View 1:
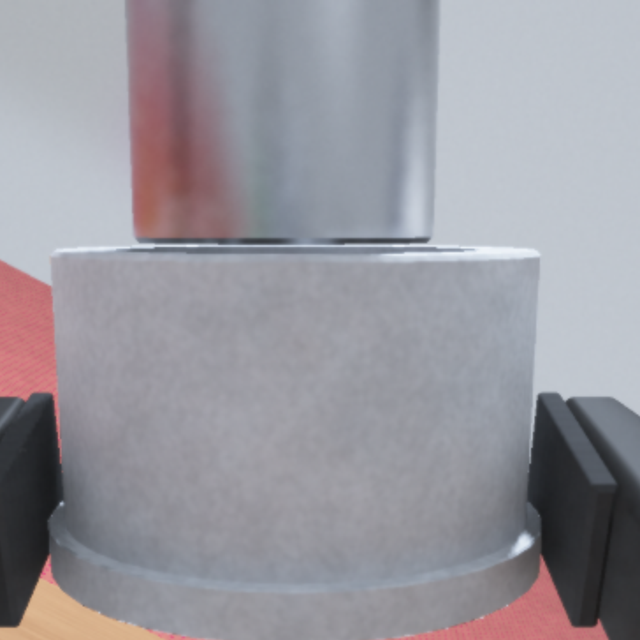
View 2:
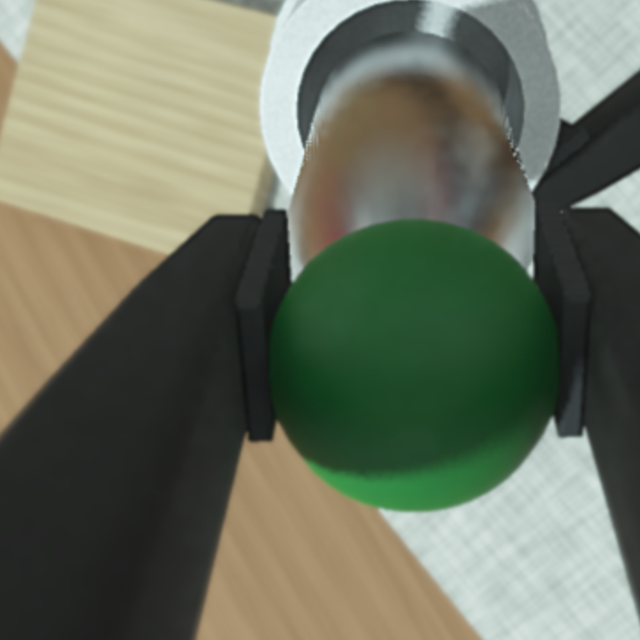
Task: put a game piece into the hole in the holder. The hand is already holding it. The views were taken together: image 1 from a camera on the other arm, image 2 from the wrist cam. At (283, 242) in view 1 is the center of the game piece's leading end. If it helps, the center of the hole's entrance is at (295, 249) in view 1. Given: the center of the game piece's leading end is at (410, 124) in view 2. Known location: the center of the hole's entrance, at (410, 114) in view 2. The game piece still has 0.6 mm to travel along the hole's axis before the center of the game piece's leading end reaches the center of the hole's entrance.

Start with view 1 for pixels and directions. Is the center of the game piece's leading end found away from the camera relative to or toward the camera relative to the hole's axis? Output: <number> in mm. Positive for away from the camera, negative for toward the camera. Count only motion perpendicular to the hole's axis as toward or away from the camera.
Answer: 0.8
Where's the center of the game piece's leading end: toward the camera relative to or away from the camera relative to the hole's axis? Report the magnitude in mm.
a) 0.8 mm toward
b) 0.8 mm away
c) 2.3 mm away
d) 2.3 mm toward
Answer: b
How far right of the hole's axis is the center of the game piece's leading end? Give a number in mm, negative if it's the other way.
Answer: -1.0
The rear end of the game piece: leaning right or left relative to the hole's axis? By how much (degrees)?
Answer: 0°
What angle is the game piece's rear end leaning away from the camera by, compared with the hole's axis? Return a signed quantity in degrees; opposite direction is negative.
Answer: 0
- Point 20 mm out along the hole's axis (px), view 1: (295, 6)
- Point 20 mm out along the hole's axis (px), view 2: (411, 160)
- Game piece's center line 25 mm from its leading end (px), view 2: (411, 185)
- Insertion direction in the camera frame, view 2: [0.01, -0.42, 0.91]
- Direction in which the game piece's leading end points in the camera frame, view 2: [0.01, -0.42, 0.91]
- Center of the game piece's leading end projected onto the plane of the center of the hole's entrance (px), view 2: (410, 123)
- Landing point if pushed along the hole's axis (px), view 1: (283, 249)
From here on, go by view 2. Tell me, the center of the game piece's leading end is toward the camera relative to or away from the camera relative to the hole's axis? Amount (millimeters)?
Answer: 1.3 mm away
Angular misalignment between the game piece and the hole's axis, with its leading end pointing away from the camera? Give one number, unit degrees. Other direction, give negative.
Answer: 0
